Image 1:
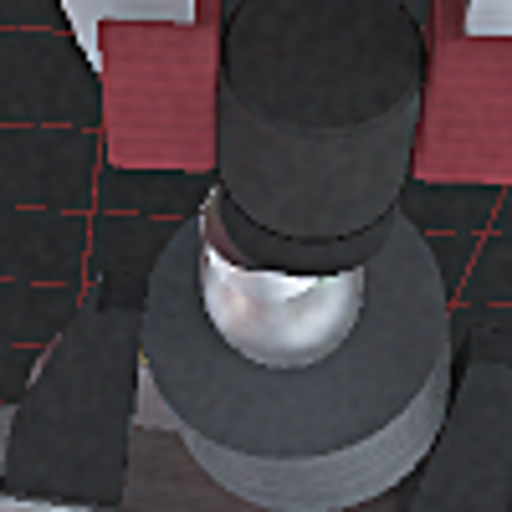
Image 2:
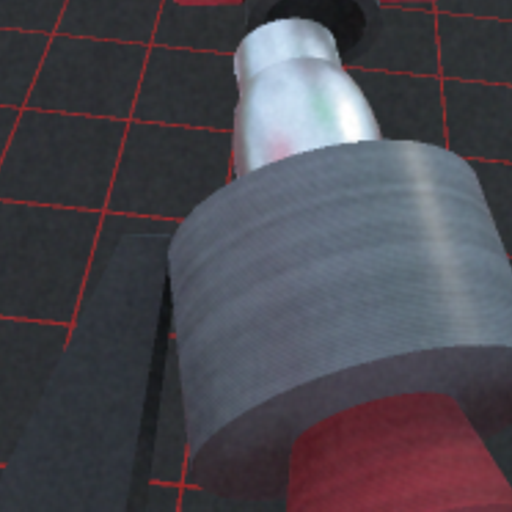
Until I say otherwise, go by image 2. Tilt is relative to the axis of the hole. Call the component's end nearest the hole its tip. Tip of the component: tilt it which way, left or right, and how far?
9° to the right

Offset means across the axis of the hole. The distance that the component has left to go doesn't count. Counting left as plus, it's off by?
4 mm

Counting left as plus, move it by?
-4 mm

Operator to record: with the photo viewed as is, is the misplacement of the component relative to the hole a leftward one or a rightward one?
Leftward

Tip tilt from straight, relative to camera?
5° toward the camera.

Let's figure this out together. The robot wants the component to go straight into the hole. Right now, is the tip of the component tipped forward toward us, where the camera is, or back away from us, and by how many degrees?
Forward toward us, 5 degrees.
